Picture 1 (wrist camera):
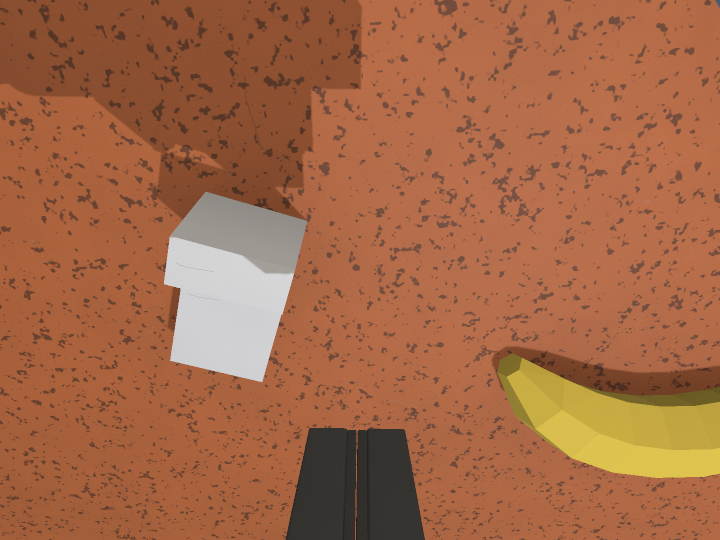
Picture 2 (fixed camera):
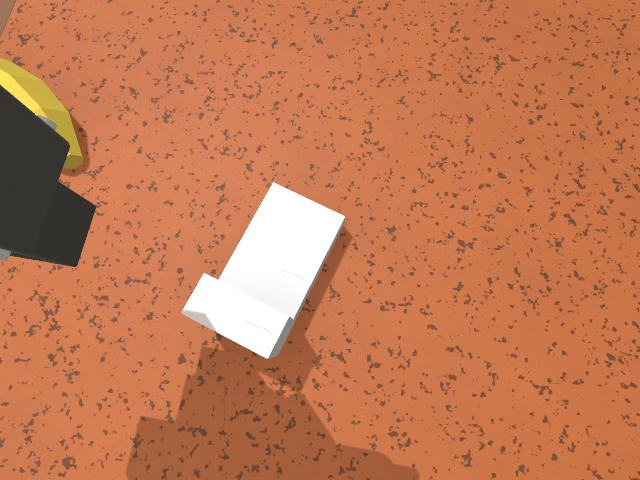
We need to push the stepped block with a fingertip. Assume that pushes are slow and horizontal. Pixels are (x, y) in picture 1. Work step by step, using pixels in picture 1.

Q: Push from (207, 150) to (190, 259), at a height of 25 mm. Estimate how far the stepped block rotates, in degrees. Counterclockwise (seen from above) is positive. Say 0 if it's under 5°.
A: Center of mass: (236, 285)
Looking along the push, its line passes 15 mm right of the center of mass.
Pushing on the right turns it counterclockwise.
Answer: 20
